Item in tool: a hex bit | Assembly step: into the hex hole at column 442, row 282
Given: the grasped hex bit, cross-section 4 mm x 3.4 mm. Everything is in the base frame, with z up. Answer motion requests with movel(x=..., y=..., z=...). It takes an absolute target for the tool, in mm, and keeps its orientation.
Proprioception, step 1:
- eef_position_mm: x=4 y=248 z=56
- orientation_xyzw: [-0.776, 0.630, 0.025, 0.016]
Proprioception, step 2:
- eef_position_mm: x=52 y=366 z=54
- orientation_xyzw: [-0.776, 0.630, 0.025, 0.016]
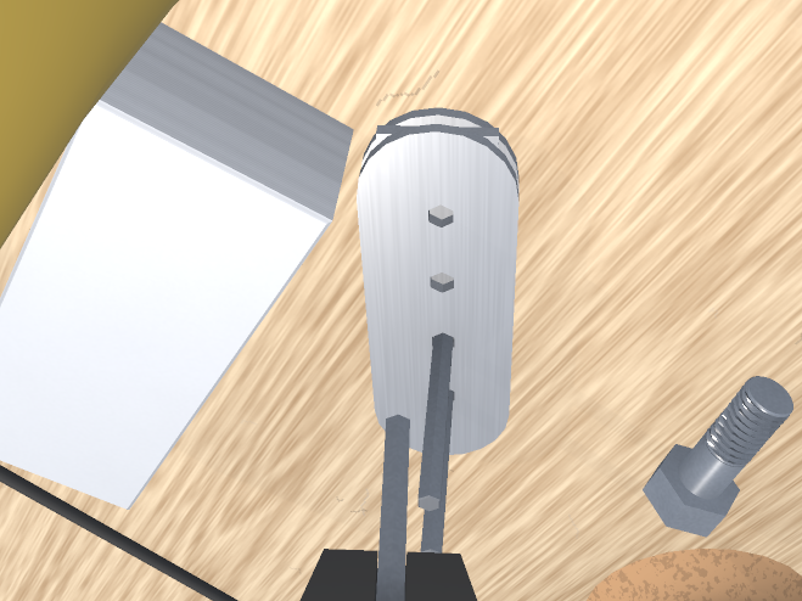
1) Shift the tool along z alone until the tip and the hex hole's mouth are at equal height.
movel(x=52, y=366, z=19)
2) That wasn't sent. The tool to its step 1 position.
movel(x=4, y=248, z=56)
